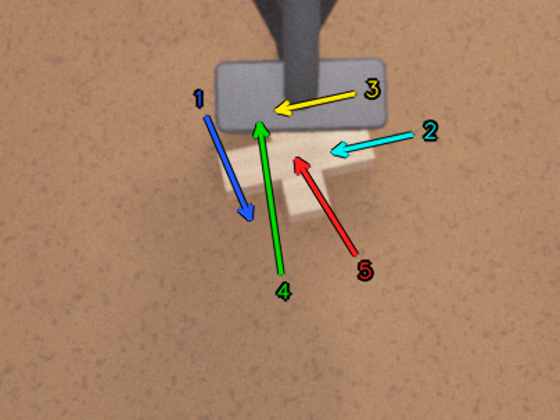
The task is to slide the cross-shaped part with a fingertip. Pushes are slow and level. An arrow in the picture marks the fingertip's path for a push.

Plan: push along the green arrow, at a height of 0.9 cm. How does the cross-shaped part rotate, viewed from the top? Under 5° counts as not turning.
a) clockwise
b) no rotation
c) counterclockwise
a

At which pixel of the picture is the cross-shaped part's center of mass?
[296, 160]

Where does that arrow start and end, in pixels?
From [281, 273] to [259, 124]
